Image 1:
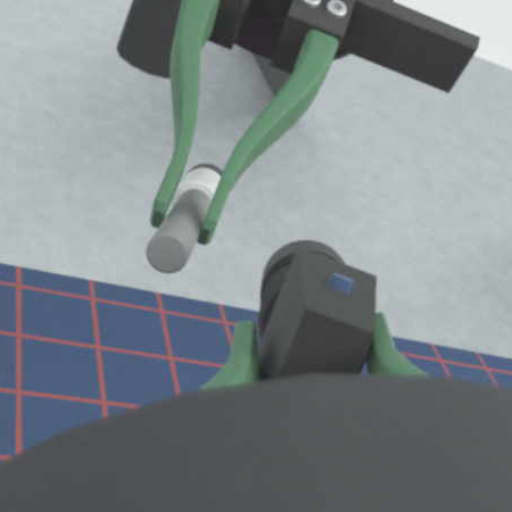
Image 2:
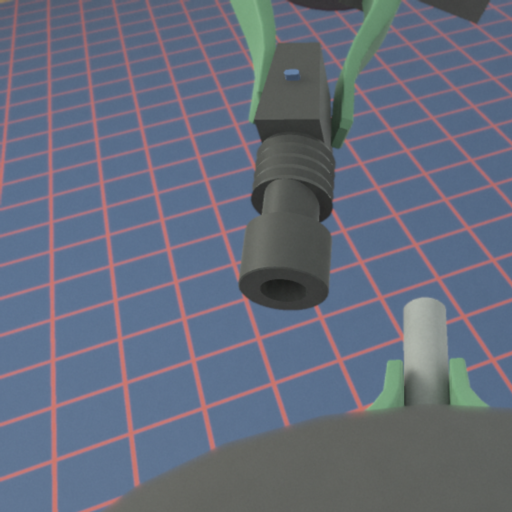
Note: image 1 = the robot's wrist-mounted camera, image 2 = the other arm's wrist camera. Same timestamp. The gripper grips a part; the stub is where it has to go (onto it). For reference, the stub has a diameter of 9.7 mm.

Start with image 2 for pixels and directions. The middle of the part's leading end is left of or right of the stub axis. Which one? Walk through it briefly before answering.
Leading end at (283, 290), stub at (424, 307)
Gap along the axis ≈ 2.1 mm
Pushed straight on, it lands at (283, 298)
Its miss has a component of 141.6 px left
Scale that way ≈ 4.45 px/mm
Offset = 141.6 / 4.45 = 31.8 mm
Answer: left
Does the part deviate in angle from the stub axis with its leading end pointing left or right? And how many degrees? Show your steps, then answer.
Leading end at (283, 290)
50 mm back along its center line: (300, 120)
If it were straight, that would be at (299, 131)
The difference has a component of 2.0 px right
At about 3.93 px/mm, that's 2.0 / 3.93 = 0.5 mm
Its back end leans asin(0.5 / 50) = 1° that way, so its leading end points left
Answer: 1° left
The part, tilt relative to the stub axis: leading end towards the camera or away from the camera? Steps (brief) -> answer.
Leading end at (283, 290)
50 mm back along its center line: (300, 120)
If it were straight, that would be at (299, 131)
The difference has a component of 11.7 px towards the camera
At about 2.94 px/mm, that's 11.7 / 2.94 = 4.0 mm
Its back end leans asin(4.0 / 50) = 5° that way, so its leading end points away from the camera
Answer: away
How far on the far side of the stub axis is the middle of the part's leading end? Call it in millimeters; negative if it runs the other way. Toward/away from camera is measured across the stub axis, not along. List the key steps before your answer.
Image 2: leading end at (283, 290), stub at (424, 307)
Image 1: leading end at (305, 283), stub at (167, 253)
Let g be the gap along the axis, d the offset away from image 2's camera, and s the offset to the right in image 2
s ≈ -31.8 mm
In image 2 it looks 4.6 mm out along the axis: 0.85 g - 0.53 d - 0.06 s = 4.6
In image 1 it looks -9.3 mm out along the axis: 0.29 g + 0.92 d + 0.27 s = -9.3
Solving: g = 2.2 mm, d = -1.5 mm
Answer: -1.5
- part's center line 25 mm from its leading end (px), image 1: (309, 309)
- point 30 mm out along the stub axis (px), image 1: (144, 293)
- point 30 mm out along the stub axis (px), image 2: (421, 206)
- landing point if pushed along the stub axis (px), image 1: (305, 280)
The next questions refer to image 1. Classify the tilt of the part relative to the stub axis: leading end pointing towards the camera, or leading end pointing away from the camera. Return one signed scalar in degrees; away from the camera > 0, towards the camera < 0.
5
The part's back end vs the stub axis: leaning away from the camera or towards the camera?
towards
